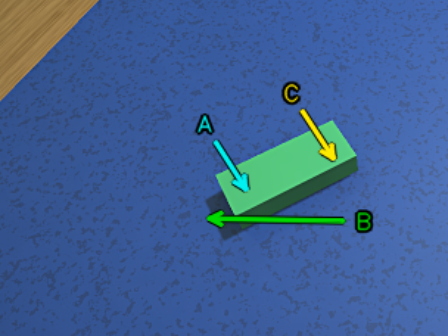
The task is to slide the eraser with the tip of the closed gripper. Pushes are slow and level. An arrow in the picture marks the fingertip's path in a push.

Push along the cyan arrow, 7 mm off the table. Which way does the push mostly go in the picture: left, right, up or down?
down

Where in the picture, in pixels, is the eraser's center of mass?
[289, 172]

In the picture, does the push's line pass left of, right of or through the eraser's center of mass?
Left of it

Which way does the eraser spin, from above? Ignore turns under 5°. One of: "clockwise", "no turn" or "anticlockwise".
anticlockwise
